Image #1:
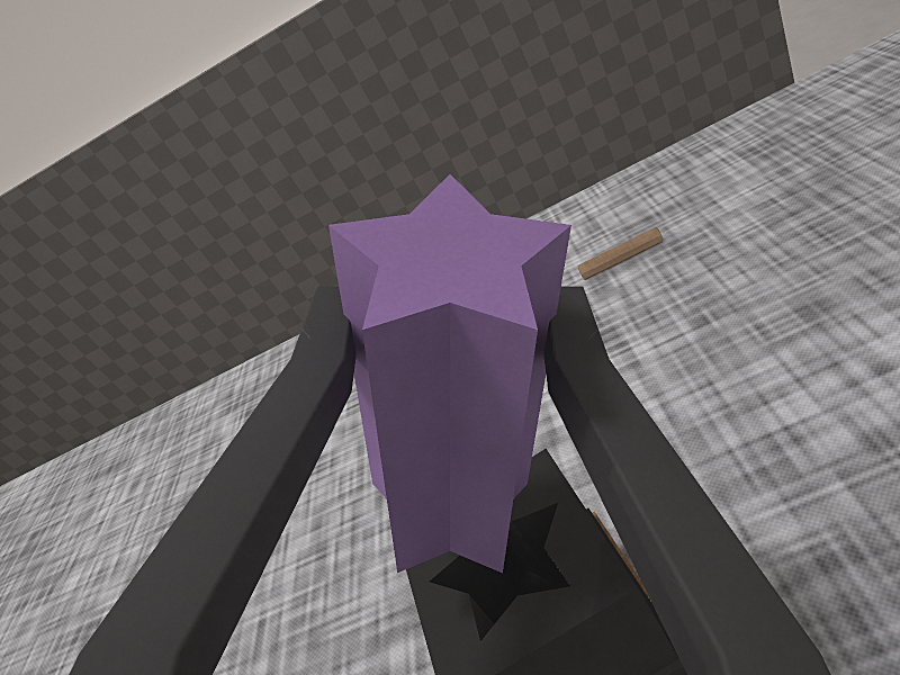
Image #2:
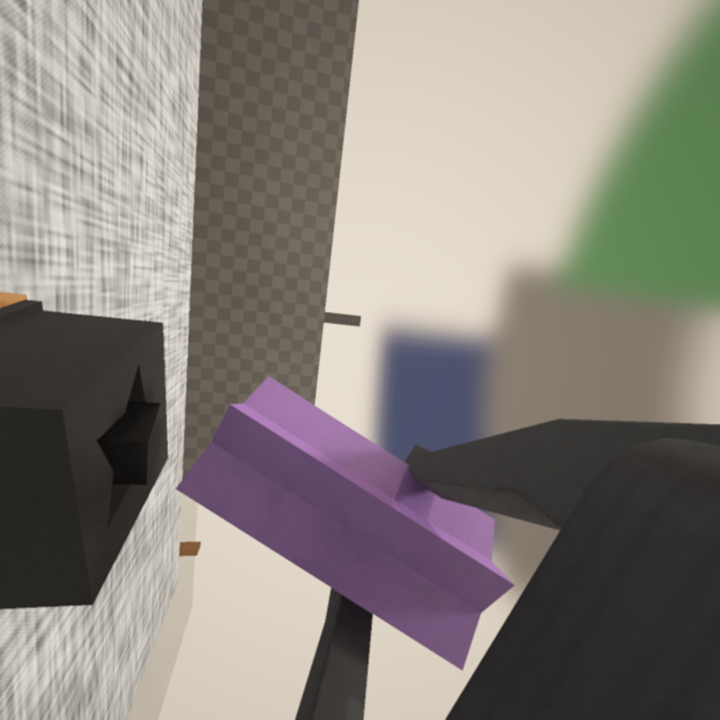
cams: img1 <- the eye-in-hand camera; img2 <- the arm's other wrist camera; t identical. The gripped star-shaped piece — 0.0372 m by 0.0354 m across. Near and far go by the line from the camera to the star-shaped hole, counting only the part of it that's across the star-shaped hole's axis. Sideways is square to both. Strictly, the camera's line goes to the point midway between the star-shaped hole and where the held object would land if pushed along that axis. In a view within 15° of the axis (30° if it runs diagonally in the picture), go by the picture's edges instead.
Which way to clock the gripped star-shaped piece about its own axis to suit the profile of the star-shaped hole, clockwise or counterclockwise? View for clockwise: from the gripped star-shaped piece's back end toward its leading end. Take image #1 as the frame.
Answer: Counterclockwise
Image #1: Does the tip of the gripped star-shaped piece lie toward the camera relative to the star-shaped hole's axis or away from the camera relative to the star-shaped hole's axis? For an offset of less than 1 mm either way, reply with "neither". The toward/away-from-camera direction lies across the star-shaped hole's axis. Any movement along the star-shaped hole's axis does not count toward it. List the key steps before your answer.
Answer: Image #1: leading end at (449, 507), star-shaped hole at (501, 560)
Image #2: leading end at (226, 433), star-shaped hole at (133, 442)
Let g be the gap along the axis, d the offset away from image #1's camera, and s the offset to the right in image #1
s ≈ -2.1 mm
In image #1 it looks 16.6 mm out along the axis: 0.66 g + 0.75 d + 0.01 s = 16.6
In image #2 it looks 21.4 mm out along the axis: 0.95 g + 0.22 d + 0.23 s = 21.4
Solving: g = 22.5 mm, d = 2.4 mm
So: Away
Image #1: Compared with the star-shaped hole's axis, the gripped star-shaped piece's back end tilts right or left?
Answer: Right
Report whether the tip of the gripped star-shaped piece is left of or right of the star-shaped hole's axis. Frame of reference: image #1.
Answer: Left
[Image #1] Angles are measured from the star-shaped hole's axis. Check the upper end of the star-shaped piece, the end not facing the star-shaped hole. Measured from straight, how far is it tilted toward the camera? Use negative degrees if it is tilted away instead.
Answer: 24°
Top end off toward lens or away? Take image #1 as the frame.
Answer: toward
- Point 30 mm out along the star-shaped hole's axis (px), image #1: (446, 487)
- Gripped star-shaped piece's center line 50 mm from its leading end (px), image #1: (449, 372)
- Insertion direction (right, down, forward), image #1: [0.45, 0.73, 0.52]
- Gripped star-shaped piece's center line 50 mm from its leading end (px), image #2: (380, 531)
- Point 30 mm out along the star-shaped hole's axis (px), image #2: (253, 446)
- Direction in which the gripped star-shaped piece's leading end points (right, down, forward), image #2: [-0.84, -0.54, 0.00]
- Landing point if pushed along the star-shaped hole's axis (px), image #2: (135, 429)
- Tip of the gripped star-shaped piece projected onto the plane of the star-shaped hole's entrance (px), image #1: (490, 560)
